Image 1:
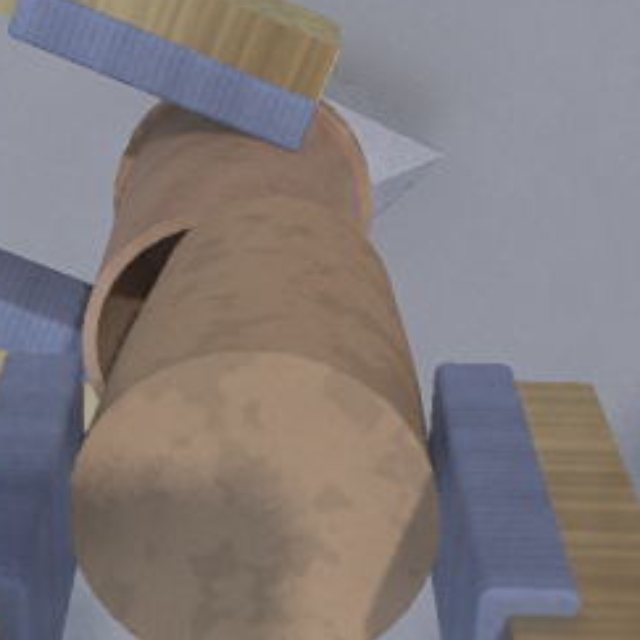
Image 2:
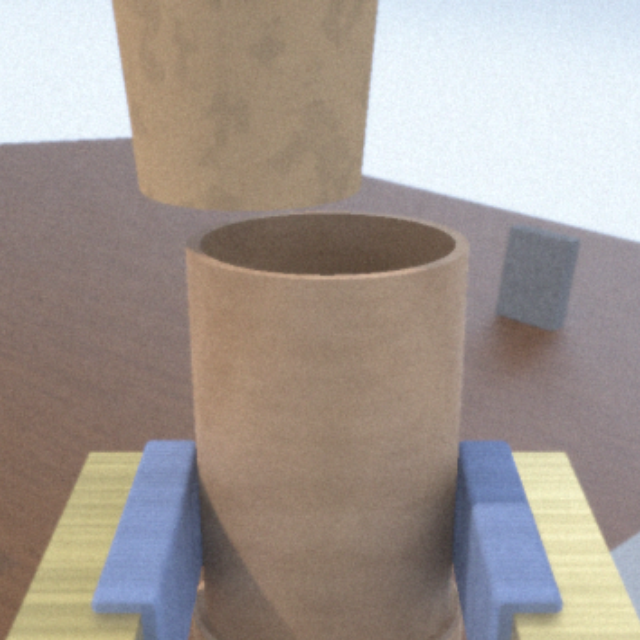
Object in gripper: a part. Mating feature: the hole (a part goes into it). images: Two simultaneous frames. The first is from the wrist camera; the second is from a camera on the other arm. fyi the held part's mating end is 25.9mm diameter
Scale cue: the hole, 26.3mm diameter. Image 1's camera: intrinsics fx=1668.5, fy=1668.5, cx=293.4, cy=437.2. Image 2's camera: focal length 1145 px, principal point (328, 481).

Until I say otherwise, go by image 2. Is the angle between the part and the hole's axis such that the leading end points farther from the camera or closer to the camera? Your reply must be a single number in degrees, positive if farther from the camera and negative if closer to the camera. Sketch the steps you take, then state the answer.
Leading end at (250, 185)
10 mm back along its center line: (248, 83)
If it were straight, that would be at (248, 83)
The difference has a component of 0.2 px closer to the camera
At about 1.2 px/mm, that's 0.2 / 1.2 = 0.2 mm
Its back end leans asin(0.2 / 10) = 1° that way, so its leading end points farther from the camera
=> 1
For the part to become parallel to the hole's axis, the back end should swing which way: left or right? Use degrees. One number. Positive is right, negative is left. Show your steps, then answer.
Leading end at (250, 185)
10 mm back along its center line: (248, 83)
If it were straight, that would be at (248, 83)
The difference has a component of 0.3 px right
At about 10.14 px/mm, that's 0.3 / 10.14 = 0.0 mm
Its back end leans asin(0.0 / 10) = 0° that way
=> 0
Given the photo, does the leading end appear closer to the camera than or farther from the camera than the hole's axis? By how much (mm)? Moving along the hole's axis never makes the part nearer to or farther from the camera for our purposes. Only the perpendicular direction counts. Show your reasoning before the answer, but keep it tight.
Image 2: leading end at (250, 185), hole at (327, 241)
Image 1: leading end at (275, 309), hole at (226, 348)
Let g be the gap along the axis, d the offset away from image 2's camera, and s the offset to the right in image 2
s ≈ -7.8 mm
In image 2 it looks 5.6 mm out along the axis: 0.97 g + 0.24 d + 0.01 s = 5.6
In image 1 it looks 4.2 mm across the axis (right is positive): 0.97 d - 0.24 s = 4.2
Solving: g = 5.3 mm, d = 2.4 mm
=> Farther, 2.4 mm
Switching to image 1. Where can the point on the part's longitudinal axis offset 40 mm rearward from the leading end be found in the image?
(254, 511)
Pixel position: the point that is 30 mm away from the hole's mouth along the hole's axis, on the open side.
(210, 491)
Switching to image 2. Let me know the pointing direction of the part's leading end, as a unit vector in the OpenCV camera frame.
[0.00, 0.89, 0.45]
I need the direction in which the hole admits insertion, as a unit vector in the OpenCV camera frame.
[0.00, 0.90, 0.43]
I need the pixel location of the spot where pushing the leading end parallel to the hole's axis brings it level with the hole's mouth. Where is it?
(252, 236)
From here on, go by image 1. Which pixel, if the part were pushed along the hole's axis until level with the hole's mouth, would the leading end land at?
(276, 288)
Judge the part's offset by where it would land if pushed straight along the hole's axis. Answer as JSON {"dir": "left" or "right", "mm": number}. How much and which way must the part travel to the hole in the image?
{"dir": "left", "mm": 4.4}
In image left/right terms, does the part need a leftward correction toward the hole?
Yes
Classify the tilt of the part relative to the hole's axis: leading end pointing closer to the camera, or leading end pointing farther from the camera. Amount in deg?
0°
